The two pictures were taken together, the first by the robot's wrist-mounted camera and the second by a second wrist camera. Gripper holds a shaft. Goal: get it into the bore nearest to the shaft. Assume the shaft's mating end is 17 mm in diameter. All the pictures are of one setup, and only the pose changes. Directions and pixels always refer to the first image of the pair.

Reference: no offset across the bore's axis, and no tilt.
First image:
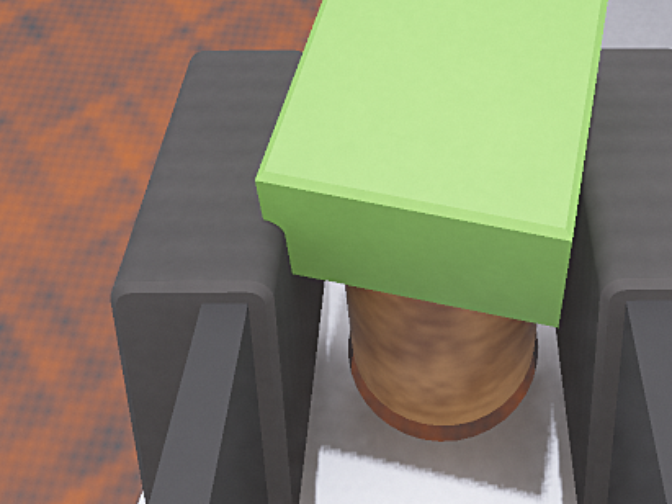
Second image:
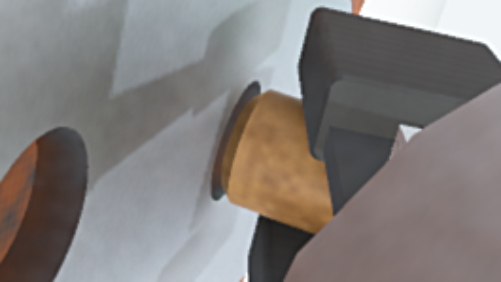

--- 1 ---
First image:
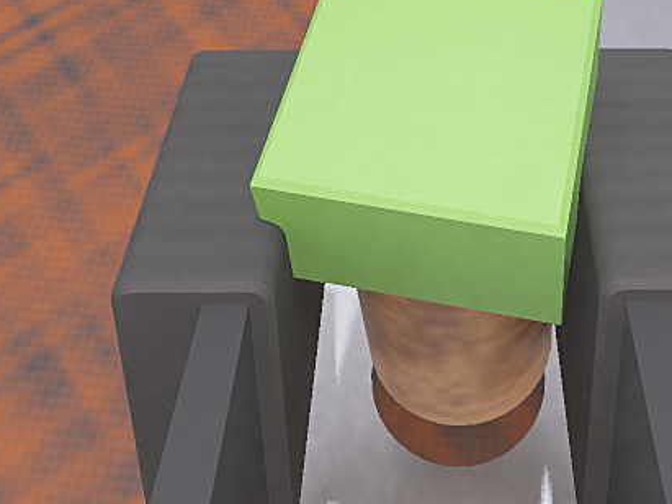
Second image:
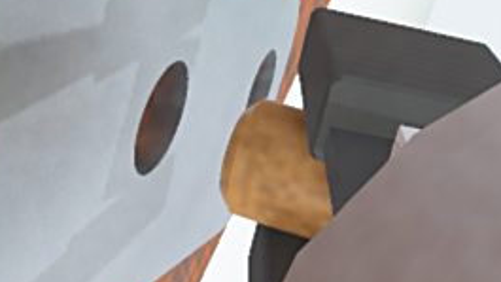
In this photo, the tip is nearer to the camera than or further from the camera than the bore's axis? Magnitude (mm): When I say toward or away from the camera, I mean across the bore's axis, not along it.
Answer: Nearer, 2 mm

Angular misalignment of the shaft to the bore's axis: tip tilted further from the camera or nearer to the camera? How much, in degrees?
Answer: Further, 0.1 degrees

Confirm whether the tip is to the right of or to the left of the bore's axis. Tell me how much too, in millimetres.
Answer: 0 mm

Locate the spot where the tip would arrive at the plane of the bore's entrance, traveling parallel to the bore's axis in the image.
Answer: [459, 396]

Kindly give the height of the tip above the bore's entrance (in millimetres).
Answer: 13 mm
